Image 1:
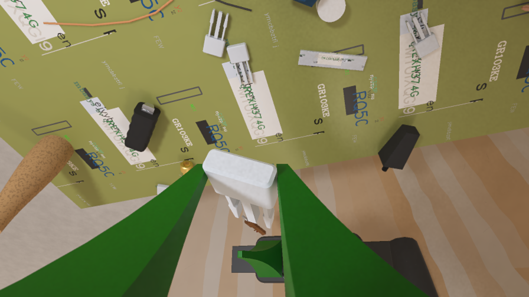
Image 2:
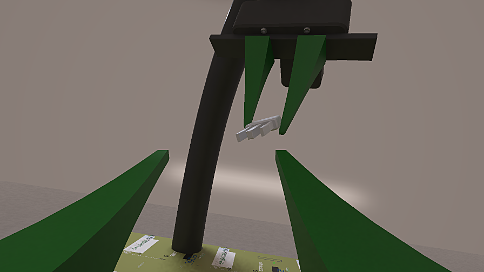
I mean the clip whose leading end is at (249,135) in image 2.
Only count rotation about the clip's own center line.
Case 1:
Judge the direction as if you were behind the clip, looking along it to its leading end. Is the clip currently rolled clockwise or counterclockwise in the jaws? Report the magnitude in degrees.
Clockwise, 19 degrees

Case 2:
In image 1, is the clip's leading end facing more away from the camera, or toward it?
Away
